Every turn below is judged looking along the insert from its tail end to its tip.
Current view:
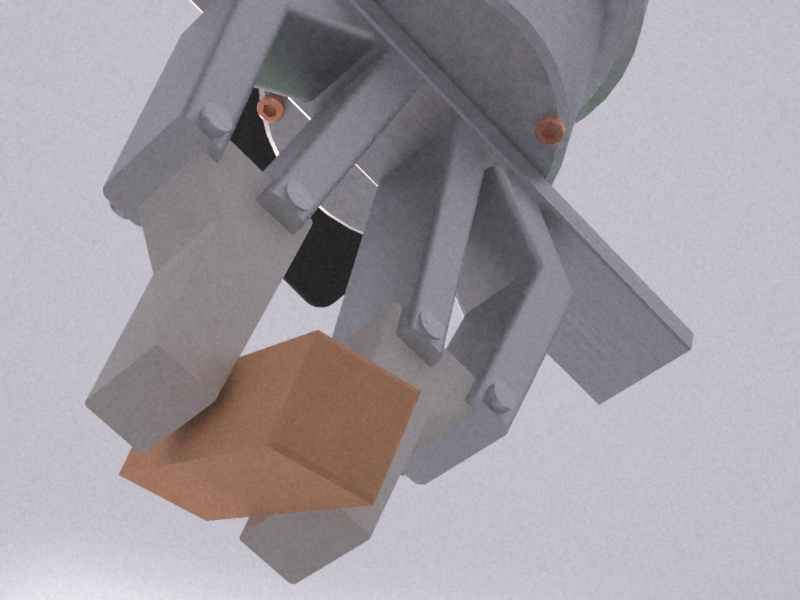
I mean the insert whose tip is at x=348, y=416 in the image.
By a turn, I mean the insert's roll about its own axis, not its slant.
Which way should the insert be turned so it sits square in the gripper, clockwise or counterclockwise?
Counterclockwise
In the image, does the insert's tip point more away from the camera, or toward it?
Toward
